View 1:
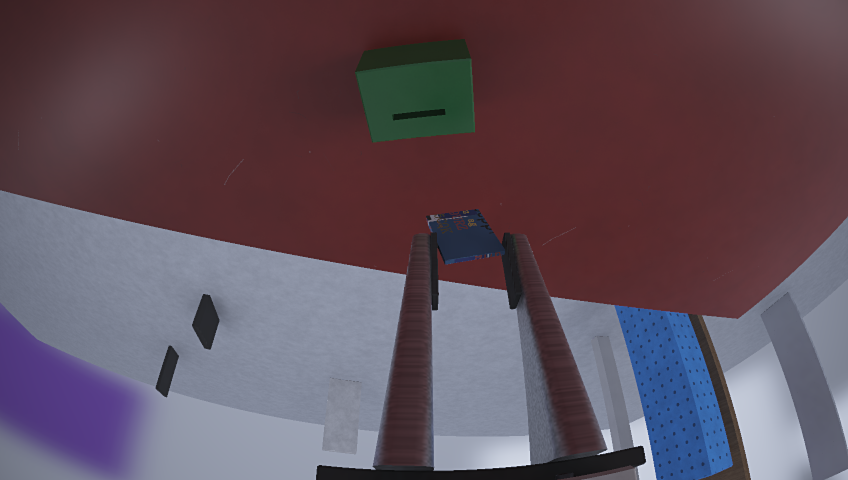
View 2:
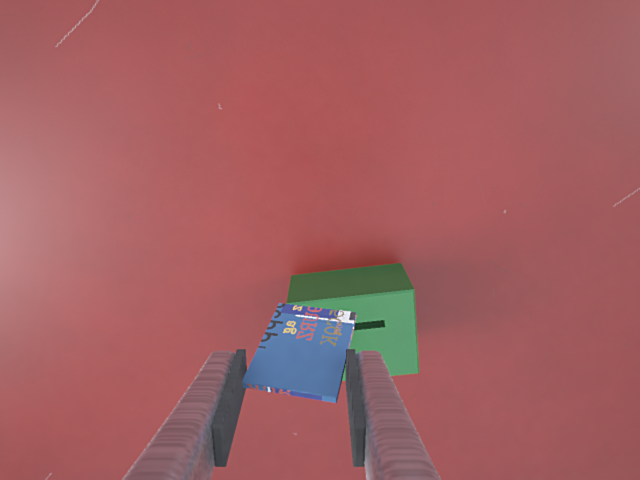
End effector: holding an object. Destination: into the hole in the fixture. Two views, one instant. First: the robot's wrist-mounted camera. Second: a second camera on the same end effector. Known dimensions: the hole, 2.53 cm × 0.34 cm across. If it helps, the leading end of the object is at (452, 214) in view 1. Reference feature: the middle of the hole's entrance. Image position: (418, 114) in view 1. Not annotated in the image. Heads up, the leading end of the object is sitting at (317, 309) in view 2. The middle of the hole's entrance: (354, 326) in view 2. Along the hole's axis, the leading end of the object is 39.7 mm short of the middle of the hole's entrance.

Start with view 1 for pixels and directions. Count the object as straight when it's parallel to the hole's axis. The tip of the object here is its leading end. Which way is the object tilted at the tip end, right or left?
Left

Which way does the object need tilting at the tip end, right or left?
Right

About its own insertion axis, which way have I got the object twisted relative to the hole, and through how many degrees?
Clockwise, through 7 degrees.

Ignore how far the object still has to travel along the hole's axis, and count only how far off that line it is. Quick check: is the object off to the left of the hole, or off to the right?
It's off to the right.

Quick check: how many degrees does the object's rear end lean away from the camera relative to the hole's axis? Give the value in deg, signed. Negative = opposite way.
-12

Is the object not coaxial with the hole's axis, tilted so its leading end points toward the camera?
no

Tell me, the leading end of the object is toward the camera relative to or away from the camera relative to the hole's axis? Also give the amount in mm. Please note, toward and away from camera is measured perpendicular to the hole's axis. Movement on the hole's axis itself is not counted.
28.4 mm away

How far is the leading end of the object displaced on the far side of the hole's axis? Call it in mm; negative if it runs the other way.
+28.4
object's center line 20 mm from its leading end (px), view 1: (466, 239)
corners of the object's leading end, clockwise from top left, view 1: (425, 215), (478, 208), (477, 212), (425, 219)
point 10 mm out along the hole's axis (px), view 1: (418, 124)
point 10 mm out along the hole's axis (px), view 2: (356, 339)
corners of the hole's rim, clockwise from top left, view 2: (323, 326), (384, 319), (385, 327), (324, 333)
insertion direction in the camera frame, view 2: [0.00, -0.30, 0.95]
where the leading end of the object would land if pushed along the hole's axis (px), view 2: (317, 263)
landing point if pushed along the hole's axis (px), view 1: (448, 161)

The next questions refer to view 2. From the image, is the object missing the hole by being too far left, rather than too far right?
Yes
